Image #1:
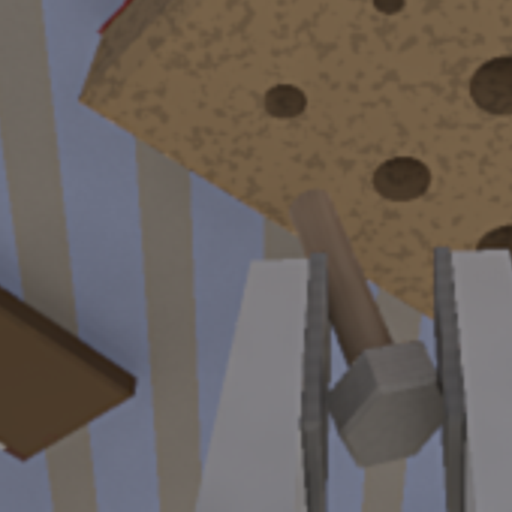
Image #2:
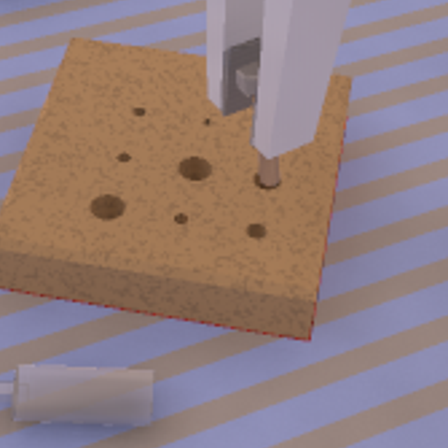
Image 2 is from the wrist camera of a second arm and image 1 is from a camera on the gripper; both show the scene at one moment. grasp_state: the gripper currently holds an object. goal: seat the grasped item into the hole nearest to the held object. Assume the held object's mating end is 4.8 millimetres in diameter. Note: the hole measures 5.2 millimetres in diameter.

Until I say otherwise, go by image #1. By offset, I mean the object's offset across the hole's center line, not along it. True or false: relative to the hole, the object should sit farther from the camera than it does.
False
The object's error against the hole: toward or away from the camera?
Away
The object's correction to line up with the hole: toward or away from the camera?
Toward
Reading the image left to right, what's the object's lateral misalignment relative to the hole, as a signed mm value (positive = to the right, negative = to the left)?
+3.6 mm
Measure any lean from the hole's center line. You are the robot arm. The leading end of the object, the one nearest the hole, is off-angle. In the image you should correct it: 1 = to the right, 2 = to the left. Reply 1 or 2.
1
